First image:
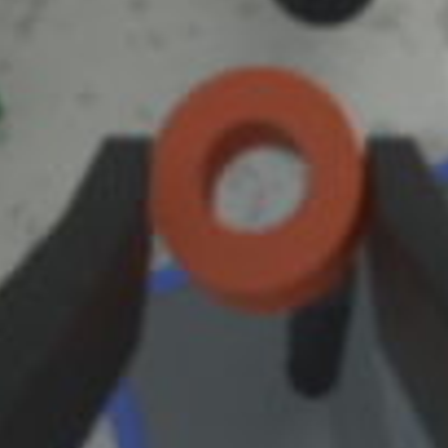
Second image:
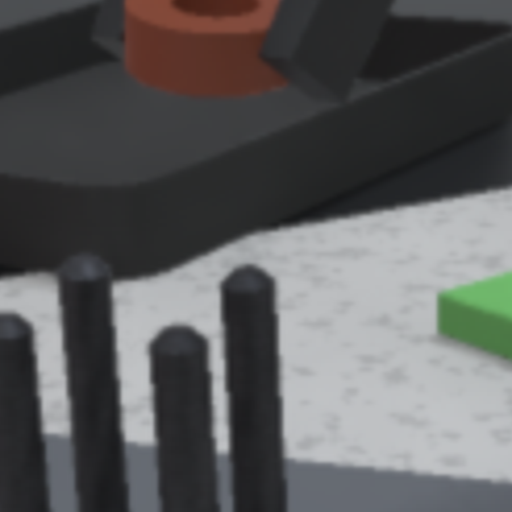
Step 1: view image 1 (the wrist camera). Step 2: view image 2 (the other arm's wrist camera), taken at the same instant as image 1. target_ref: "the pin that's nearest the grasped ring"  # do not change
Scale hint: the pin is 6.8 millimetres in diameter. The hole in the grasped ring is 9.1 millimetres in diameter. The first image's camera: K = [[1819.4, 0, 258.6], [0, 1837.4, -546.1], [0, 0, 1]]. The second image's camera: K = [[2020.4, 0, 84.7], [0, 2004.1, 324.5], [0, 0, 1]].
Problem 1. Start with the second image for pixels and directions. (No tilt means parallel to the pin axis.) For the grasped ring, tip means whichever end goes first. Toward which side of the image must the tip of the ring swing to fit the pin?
Right
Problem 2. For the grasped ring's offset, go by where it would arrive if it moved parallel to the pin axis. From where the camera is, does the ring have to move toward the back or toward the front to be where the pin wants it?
back
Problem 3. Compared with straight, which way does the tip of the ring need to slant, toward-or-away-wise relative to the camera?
Toward the camera
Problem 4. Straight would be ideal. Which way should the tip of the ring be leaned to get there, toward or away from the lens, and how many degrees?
Toward the lens, 9°
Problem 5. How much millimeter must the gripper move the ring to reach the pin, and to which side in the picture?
5.6 mm to the left
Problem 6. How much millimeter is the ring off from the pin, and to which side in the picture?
5.6 mm to the right
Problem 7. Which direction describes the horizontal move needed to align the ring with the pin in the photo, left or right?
Left
